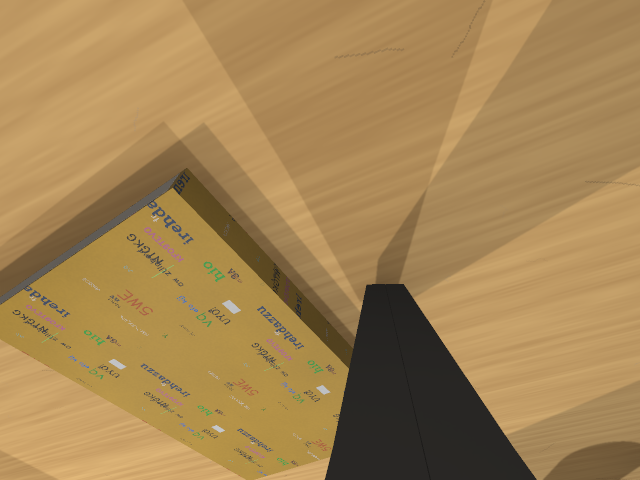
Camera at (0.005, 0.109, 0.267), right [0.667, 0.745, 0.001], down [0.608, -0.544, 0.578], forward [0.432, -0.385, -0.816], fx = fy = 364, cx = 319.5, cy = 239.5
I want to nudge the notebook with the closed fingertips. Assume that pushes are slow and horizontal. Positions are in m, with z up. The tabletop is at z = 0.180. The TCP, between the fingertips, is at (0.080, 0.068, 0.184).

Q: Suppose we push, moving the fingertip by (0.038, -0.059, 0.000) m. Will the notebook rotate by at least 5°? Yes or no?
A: Yes

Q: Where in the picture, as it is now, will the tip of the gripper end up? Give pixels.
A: (323, 416)

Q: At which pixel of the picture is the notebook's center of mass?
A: (227, 372)

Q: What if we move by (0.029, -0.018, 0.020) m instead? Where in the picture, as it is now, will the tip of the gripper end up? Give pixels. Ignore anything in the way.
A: (398, 418)
